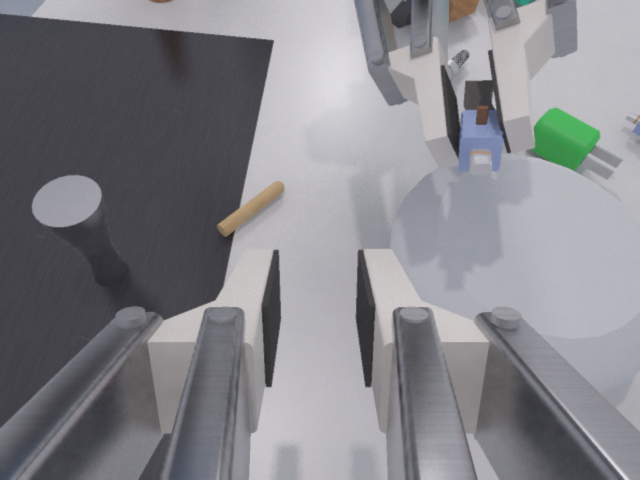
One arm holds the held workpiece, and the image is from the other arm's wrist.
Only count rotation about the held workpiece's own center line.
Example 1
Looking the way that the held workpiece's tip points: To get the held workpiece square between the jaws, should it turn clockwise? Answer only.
yes
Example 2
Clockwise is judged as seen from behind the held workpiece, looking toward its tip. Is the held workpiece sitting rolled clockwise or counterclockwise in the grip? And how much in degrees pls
counterclockwise, 17°
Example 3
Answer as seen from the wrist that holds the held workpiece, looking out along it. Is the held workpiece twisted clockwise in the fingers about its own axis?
no
